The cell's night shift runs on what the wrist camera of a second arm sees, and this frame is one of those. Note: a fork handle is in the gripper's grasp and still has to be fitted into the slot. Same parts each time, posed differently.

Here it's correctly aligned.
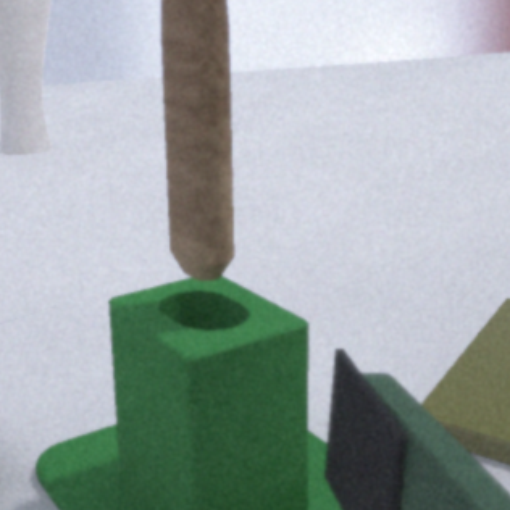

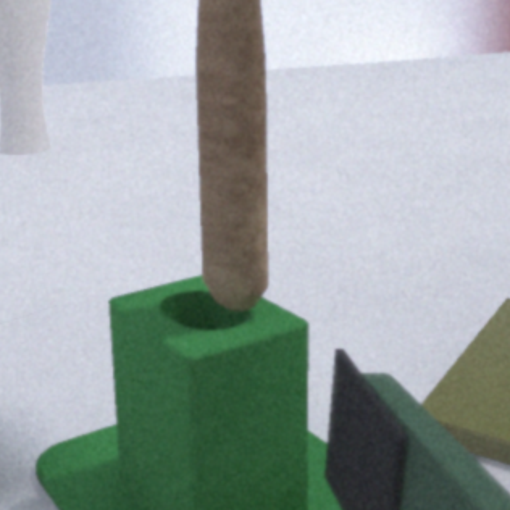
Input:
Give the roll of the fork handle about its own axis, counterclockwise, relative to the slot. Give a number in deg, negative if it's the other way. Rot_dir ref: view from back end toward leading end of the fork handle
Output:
1

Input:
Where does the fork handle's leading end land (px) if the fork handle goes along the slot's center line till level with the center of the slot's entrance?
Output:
[235, 309]

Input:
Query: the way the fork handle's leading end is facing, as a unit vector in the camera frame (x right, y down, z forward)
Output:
[0.07, 0.97, 0.25]

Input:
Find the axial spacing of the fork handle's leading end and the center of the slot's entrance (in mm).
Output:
1.4 mm

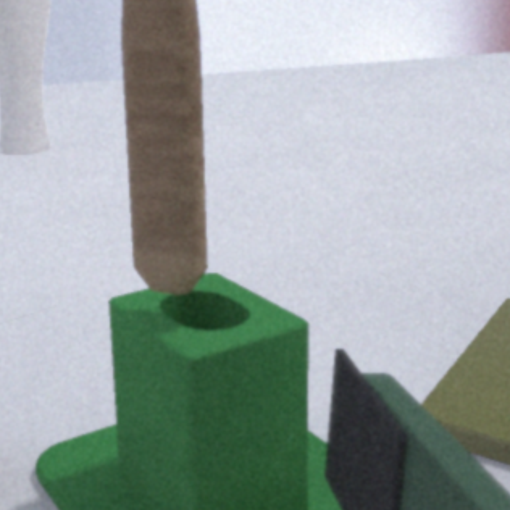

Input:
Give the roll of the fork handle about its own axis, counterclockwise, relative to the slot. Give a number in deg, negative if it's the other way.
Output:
38

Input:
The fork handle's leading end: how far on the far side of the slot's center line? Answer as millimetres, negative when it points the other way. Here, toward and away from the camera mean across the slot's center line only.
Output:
-3.2

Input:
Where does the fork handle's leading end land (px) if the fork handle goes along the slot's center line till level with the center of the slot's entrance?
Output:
[172, 317]

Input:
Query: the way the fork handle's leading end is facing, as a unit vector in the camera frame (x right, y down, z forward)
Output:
[0.07, 0.97, 0.25]

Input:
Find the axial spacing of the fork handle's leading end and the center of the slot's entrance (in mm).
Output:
5.9 mm

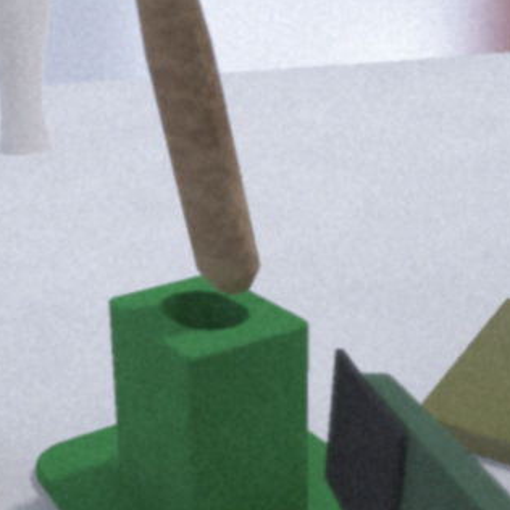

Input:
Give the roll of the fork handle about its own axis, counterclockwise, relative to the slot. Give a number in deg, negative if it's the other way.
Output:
0

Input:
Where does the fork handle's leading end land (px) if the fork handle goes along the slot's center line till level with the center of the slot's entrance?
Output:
[232, 307]

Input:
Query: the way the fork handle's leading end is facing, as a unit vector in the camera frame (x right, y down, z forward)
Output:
[0.26, 0.92, 0.29]

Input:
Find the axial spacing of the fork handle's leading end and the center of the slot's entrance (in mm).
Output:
4.5 mm

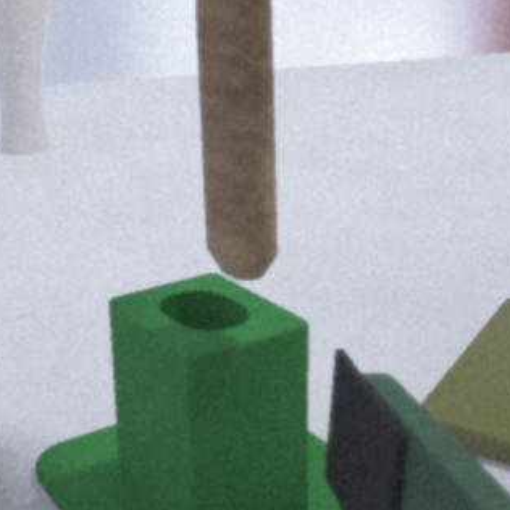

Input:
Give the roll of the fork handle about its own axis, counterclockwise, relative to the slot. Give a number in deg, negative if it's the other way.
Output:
0

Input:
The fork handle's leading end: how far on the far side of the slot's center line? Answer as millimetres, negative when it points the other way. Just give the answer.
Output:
-9.0

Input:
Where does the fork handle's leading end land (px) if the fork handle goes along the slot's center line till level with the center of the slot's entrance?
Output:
[243, 331]

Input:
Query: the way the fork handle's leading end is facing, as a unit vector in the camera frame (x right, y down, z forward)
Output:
[0.09, 0.96, 0.25]

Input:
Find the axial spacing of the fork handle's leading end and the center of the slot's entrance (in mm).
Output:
10.9 mm

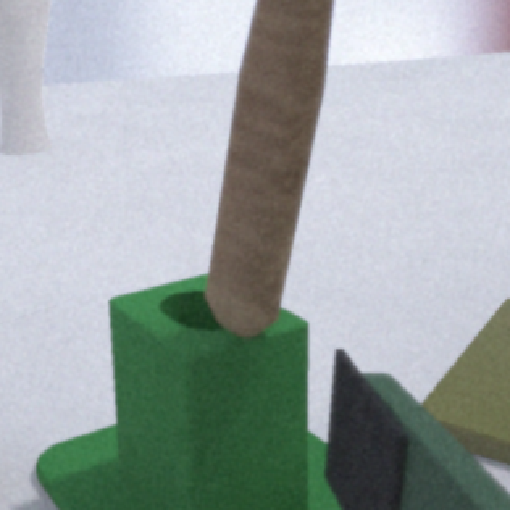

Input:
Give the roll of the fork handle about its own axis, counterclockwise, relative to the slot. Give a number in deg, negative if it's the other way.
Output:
13

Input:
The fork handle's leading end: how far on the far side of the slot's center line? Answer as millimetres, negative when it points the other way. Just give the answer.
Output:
-8.2

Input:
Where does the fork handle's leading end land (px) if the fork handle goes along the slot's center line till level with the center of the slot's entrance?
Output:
[238, 329]

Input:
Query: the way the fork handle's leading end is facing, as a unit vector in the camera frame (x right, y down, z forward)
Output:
[-0.05, 0.90, 0.43]

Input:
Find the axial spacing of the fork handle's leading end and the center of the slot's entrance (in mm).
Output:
1.1 mm

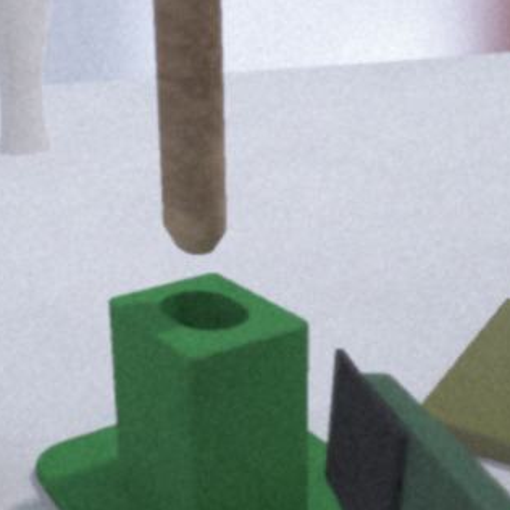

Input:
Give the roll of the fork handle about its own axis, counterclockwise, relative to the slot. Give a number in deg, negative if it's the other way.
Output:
-2

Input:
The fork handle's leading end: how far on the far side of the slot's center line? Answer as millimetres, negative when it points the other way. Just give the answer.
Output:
0.3

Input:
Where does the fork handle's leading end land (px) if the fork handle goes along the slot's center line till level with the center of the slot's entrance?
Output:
[197, 308]

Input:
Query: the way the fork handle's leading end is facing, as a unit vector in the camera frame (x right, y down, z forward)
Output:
[0.08, 0.96, 0.28]

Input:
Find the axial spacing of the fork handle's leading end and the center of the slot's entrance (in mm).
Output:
12.1 mm

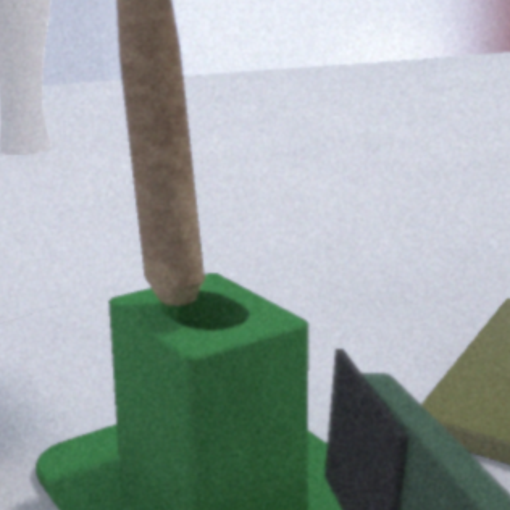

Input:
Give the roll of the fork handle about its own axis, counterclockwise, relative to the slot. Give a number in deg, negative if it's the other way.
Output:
-8

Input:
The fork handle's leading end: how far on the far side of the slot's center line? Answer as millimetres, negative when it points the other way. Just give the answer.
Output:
-2.9

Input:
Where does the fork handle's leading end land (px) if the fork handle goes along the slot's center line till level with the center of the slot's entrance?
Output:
[177, 316]

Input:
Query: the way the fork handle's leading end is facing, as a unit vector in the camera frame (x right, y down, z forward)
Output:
[0.12, 0.99, 0.12]

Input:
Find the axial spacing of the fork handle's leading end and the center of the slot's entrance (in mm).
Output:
3.5 mm
